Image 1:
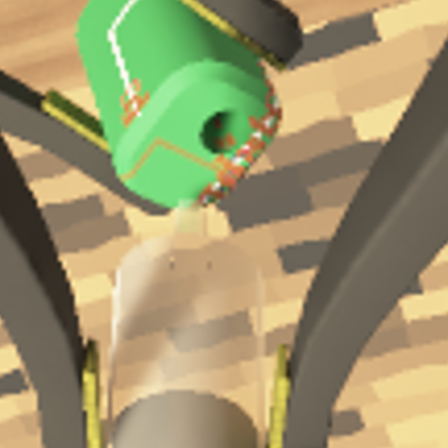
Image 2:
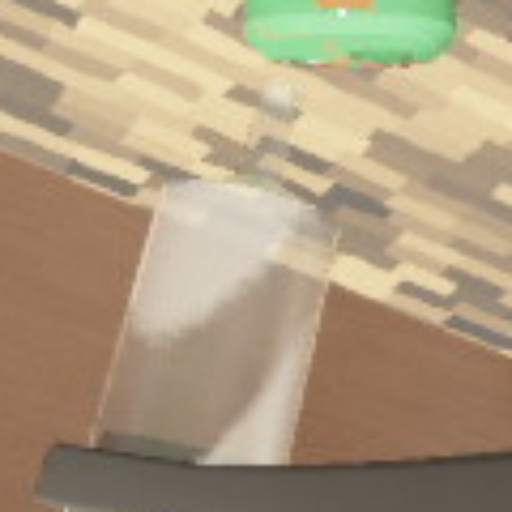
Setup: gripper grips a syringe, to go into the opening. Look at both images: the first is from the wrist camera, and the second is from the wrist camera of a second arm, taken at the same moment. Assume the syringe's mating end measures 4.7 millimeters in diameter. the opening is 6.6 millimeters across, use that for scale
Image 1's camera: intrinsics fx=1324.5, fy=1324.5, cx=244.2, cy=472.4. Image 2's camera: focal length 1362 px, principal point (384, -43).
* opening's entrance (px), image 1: (225, 132)
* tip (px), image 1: (191, 210)
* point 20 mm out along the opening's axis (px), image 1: (268, 237)
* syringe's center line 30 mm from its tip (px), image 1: (186, 397)
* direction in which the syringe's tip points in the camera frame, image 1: [0.00, -0.81, 0.58]
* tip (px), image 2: (281, 90)
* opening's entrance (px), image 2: (380, 55)
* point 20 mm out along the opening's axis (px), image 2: (379, 258)
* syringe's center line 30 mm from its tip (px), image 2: (203, 393)
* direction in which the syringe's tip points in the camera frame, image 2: [0.20, -0.88, 0.44]
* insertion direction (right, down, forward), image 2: [0.01, -0.95, 0.30]
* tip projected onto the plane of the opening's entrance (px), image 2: (282, 56)
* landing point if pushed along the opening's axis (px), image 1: (185, 193)
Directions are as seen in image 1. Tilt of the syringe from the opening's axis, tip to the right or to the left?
right
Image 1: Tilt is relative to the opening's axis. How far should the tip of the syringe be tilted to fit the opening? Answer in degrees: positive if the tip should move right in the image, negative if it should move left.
-15°
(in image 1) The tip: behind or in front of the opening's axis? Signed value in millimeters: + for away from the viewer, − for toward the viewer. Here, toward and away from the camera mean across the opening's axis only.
6.7
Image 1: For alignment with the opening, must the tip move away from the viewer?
no
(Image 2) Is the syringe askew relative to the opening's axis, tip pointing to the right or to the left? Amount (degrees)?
right, 12°
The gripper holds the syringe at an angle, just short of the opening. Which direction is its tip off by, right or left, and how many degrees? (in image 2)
Right, 12 degrees
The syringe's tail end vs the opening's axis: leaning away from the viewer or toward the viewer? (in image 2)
toward
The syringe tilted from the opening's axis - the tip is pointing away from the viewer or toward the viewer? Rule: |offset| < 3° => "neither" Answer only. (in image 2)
away
